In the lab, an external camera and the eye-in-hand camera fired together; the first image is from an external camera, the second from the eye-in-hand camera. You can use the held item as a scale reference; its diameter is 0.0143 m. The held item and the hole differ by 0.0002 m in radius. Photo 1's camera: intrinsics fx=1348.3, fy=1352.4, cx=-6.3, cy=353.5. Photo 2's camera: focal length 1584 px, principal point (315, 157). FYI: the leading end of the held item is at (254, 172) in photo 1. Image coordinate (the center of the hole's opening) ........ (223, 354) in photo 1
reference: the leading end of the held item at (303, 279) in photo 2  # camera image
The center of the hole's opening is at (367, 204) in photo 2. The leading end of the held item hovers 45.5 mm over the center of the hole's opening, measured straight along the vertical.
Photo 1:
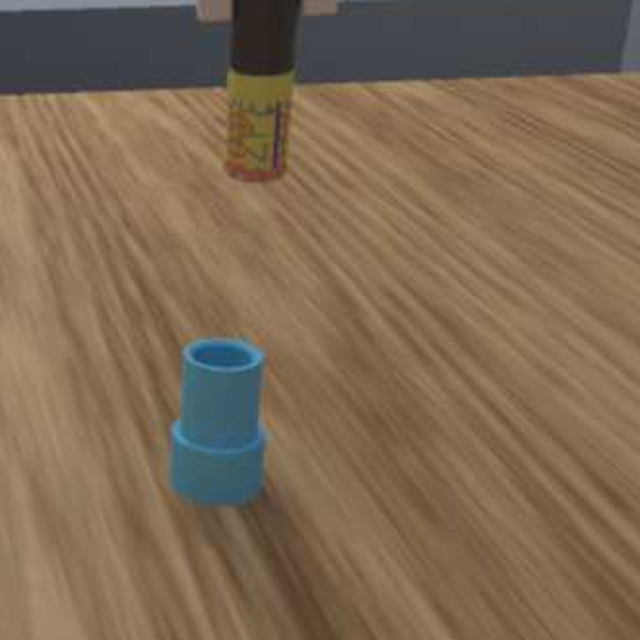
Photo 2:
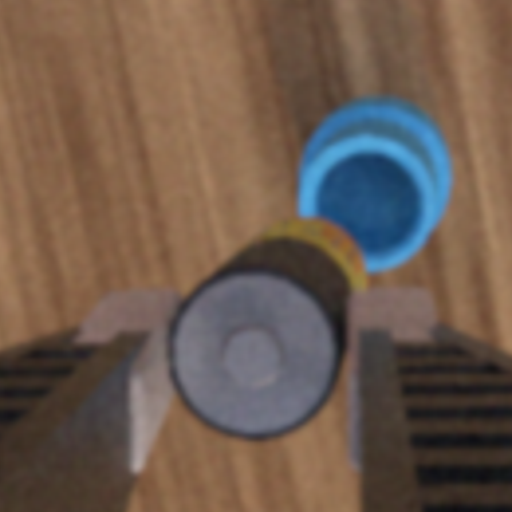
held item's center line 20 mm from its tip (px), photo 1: (260, 88)
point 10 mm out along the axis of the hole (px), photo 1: (225, 316)
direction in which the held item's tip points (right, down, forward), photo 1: [0.03, 0.87, 0.49]
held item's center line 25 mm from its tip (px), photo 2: (282, 310)
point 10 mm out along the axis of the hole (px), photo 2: (363, 217)
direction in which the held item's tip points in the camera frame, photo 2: [0.07, -0.04, 1.00]
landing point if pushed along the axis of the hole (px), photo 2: (334, 208)
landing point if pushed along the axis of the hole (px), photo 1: (242, 353)

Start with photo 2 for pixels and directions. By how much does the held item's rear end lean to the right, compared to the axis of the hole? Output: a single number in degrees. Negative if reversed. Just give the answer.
1

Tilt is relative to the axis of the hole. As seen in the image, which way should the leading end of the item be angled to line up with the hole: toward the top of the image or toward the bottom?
top

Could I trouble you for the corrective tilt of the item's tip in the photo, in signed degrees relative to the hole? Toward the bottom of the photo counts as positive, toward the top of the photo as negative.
-6°

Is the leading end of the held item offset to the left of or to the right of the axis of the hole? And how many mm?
5 mm left

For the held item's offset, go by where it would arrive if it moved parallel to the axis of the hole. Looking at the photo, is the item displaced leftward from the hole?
Yes
